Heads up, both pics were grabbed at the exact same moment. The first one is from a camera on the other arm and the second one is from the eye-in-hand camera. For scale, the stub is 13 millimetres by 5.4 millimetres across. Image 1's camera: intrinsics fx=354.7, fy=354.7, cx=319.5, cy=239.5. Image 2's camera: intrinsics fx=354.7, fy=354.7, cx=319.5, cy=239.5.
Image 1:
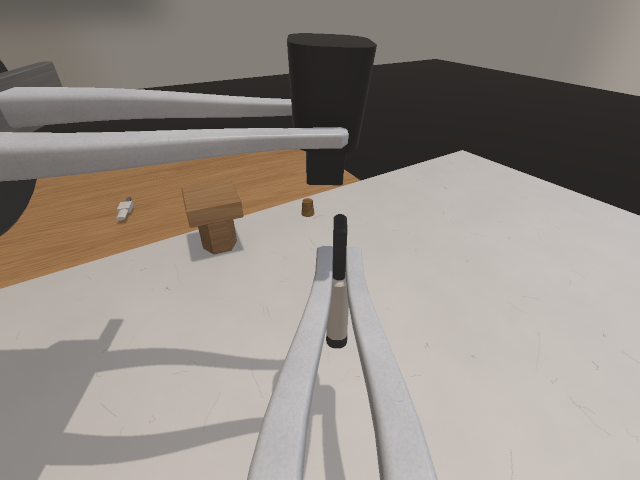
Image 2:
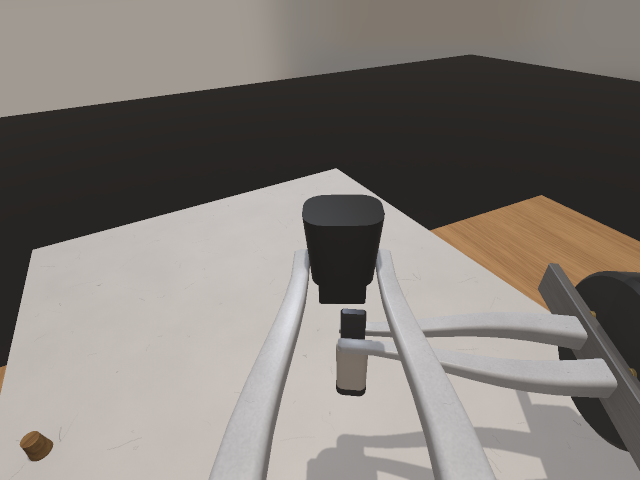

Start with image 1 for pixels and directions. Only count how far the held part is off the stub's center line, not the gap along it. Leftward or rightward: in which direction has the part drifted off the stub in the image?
Leftward

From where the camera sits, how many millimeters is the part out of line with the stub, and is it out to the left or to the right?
7 mm, to the left

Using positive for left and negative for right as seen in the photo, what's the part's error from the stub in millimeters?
+7 mm

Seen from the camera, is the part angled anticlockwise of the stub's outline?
Yes

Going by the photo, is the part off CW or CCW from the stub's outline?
It's off 5° CCW.

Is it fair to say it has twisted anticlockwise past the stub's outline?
Yes

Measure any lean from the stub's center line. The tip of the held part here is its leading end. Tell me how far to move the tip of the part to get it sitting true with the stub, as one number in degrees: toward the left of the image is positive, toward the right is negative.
-3°

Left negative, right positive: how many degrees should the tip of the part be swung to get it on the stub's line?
3°

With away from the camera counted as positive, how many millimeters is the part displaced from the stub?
5 mm

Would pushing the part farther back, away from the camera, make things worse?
Yes
